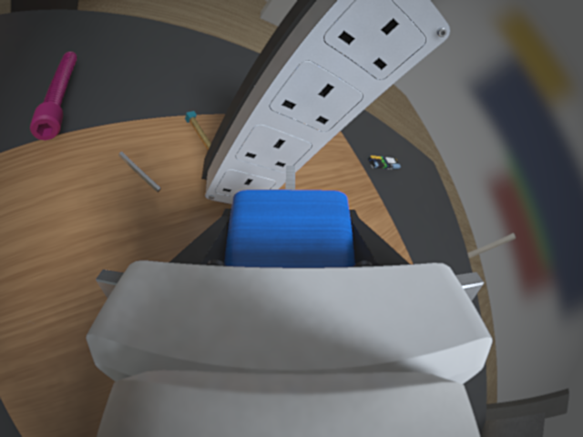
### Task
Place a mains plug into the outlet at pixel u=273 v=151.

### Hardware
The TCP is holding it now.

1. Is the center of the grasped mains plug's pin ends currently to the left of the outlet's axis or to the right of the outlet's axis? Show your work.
Tip at (290, 180), outlet at (273, 151)
Gap along the axis ≈ 34.1 mm
Pushed straight in, it lands at (285, 131)
Its miss has a component of 13.6 px to the right
Scale that way ≈ 1.68 px/mm
Offset = 13.6 / 1.68 = 8.1 mm
Final answer: right

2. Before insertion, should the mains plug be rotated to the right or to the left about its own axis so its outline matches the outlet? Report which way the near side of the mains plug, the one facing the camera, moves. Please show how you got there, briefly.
Across its tip, its midline runs from (261, 180) to (319, 180)
Matched to the outlet, that would run from (264, 170) to (313, 189)
So it's rolled about 32° to the left
Final answer: right

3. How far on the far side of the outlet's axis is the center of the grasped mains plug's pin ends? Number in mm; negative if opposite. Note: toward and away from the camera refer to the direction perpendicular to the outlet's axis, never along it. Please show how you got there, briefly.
Tip at (290, 180), outlet at (273, 151)
Gap along the axis ≈ 34.1 mm
Pushed straight in, it lands at (285, 131)
Its miss has a component of 18.3 px nearer to the camera
Scale that way ≈ 1.13 px/mm
Offset = 18.3 / 1.13 = 16.2 mm
Final answer: -16.2

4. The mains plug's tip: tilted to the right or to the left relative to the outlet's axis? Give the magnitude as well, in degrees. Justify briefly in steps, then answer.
Tip at (290, 180)
30 mm back along its center line: (289, 237)
If it were straight, that would be at (296, 238)
The difference has a component of 6.7 px to the left
At about 2.34 px/mm, that's 6.7 / 2.34 = 2.9 mm
Its back end leans asin(2.9 / 30) = 6° that way, so its tip points to the right
Final answer: 6° right
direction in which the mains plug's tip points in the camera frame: [0.01, -0.88, 0.47]
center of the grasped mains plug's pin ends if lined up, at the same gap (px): (276, 198)
